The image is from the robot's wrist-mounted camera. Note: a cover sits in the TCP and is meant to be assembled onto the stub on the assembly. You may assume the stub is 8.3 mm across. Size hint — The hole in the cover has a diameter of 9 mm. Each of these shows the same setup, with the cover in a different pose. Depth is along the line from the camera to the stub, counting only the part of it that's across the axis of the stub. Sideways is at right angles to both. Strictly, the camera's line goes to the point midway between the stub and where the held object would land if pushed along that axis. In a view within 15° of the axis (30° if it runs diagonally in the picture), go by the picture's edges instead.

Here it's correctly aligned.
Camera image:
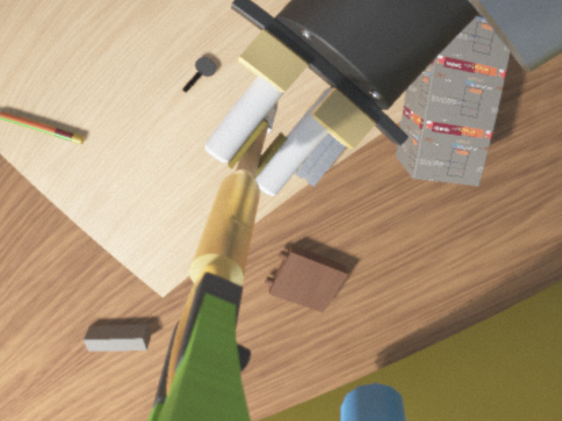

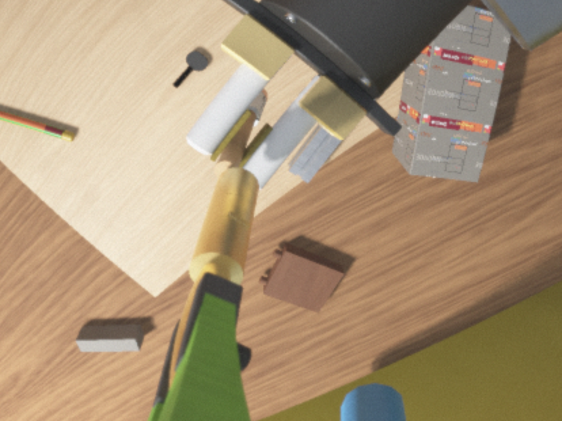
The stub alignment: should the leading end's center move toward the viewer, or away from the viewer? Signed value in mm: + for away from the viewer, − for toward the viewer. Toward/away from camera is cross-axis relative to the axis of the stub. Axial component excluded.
-2.4
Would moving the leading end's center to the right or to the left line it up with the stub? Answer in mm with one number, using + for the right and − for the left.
-6.1
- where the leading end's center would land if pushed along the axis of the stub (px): [239, 181]

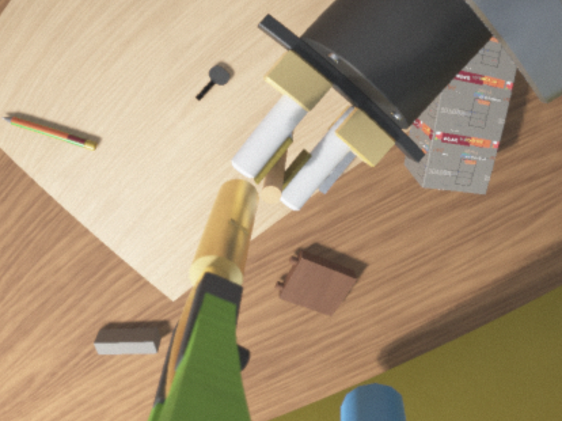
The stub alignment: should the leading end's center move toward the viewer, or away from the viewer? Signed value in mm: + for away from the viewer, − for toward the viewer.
3.7
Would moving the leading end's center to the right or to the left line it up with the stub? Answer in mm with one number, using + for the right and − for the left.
12.1
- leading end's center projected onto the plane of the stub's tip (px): [243, 180]

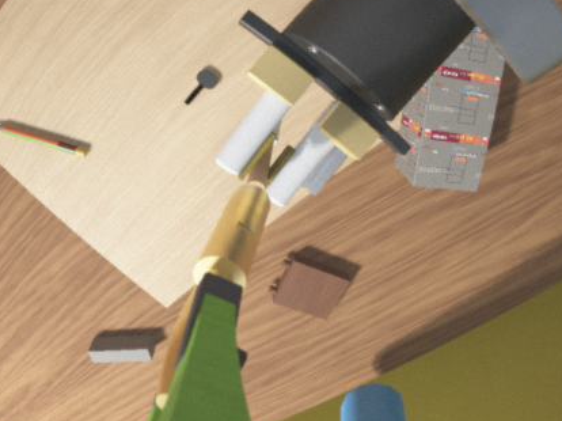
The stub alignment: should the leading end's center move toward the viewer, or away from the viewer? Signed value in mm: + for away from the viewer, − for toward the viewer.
1.5
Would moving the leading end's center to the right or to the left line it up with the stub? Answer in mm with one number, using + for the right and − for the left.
0.6
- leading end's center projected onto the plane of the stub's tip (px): [254, 187]

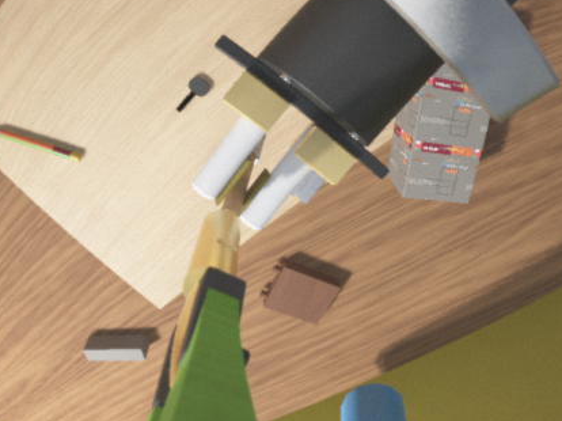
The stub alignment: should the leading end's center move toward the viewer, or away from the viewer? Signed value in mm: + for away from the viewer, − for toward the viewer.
0.5
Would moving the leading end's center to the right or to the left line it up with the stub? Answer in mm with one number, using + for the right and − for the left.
1.6
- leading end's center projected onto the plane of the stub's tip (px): [225, 215]

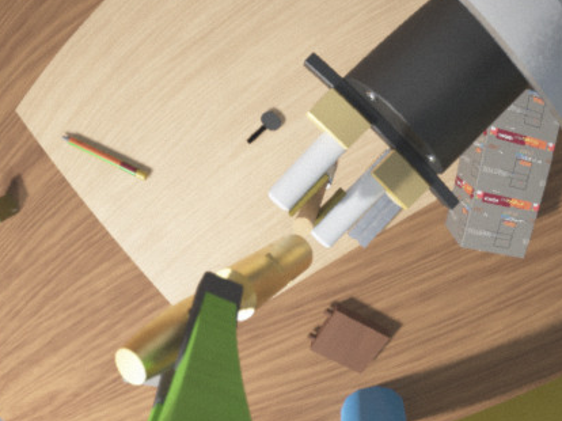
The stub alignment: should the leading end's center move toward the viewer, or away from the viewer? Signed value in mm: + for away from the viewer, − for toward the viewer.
-3.8
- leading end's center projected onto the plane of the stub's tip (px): [301, 235]

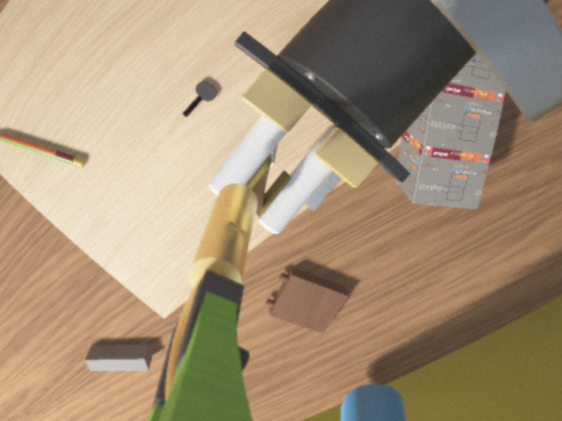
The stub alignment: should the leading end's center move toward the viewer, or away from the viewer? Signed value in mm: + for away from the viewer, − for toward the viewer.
8.6
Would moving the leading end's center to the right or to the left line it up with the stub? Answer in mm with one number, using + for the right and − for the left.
6.1
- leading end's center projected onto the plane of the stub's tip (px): [237, 198]

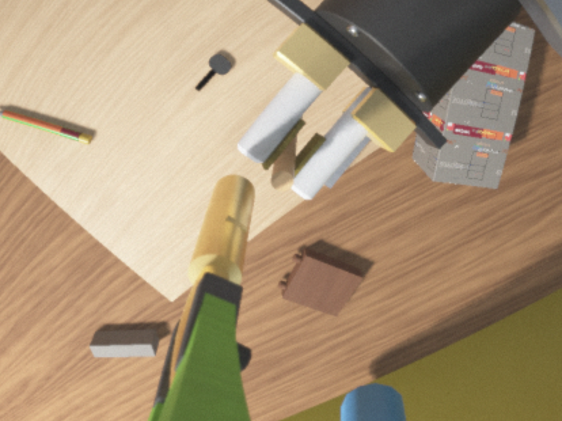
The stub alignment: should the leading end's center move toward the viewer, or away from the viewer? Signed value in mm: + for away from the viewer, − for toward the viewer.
-7.9
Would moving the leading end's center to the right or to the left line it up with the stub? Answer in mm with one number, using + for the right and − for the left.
16.0
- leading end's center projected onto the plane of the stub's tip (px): [235, 191]
